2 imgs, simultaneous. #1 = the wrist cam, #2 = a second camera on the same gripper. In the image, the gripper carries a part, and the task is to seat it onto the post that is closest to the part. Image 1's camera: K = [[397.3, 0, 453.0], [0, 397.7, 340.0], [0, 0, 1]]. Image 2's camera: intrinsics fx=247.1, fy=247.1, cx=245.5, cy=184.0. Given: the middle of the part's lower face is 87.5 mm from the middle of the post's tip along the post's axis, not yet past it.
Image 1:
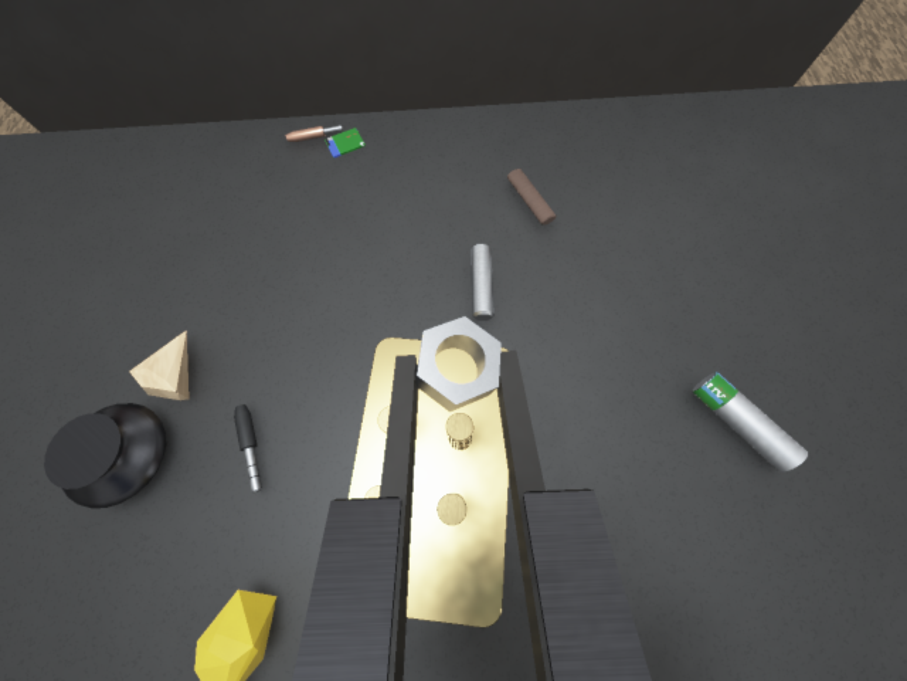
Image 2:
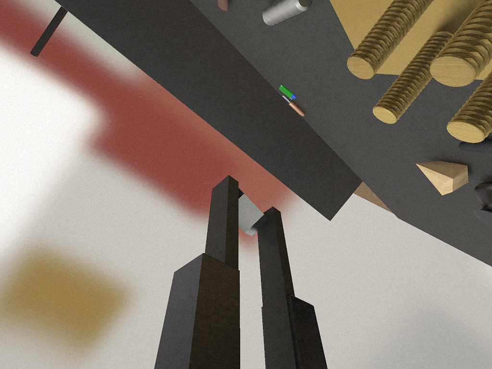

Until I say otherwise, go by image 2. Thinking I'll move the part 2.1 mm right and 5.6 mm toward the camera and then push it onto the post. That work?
No. Swing the part's rear end 8° right and 6° away from the camera, pivoting on its leading end. Then make that move, and slide it straight on.
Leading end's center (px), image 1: [454, 370]
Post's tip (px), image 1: [459, 426]
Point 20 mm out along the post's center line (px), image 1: [459, 420]
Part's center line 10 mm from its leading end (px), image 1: [458, 362]
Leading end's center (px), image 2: [251, 200]
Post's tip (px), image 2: [359, 69]
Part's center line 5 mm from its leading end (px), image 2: [244, 206]
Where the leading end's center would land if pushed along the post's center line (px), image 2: [352, 71]
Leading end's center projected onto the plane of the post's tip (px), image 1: [457, 415]
